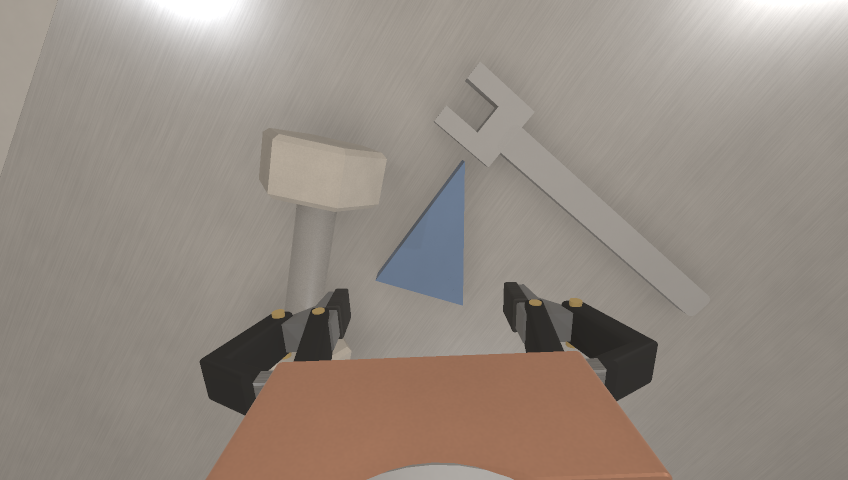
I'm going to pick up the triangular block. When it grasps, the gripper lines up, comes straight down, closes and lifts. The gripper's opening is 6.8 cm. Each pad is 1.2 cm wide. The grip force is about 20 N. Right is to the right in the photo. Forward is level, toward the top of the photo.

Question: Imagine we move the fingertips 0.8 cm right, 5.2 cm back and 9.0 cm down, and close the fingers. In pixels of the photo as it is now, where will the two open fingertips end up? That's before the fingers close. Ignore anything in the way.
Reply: [388, 311] and [481, 307]

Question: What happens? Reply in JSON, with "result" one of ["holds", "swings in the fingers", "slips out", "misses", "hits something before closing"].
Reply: {"result": "slips out"}
